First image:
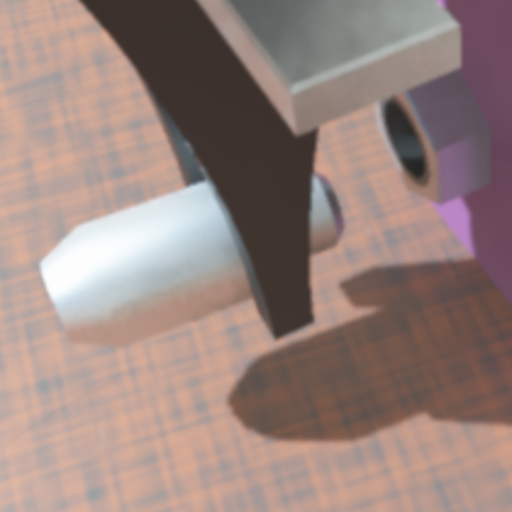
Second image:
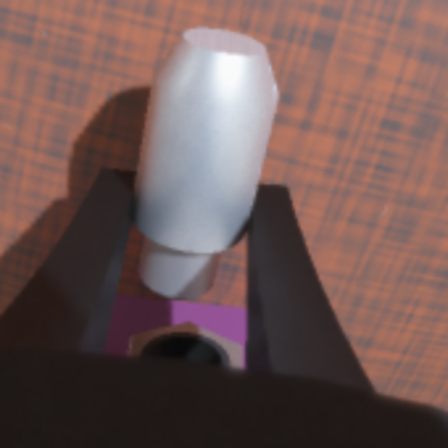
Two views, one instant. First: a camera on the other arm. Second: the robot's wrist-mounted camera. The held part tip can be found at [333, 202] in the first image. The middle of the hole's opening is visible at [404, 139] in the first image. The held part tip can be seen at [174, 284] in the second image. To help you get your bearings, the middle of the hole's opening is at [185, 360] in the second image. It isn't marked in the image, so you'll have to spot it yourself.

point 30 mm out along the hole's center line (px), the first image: [239, 210]
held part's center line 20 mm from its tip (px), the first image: [217, 245]
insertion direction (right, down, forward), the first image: [0.87, -0.40, 0.27]
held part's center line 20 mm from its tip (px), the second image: [194, 189]
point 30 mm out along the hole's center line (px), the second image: [201, 227]
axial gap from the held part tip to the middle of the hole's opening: 15.4 mm
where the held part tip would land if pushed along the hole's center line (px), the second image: [168, 347]
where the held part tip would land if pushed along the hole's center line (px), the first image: [415, 166]
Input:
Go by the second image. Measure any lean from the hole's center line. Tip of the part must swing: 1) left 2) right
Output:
2
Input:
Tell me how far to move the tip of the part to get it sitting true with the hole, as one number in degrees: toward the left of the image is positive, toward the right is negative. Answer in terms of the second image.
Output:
-5°
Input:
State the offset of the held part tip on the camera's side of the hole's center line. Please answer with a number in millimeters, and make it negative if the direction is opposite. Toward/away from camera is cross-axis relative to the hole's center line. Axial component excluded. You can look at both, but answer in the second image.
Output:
-3.3
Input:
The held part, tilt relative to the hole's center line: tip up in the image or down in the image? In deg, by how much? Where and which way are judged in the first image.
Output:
4° down
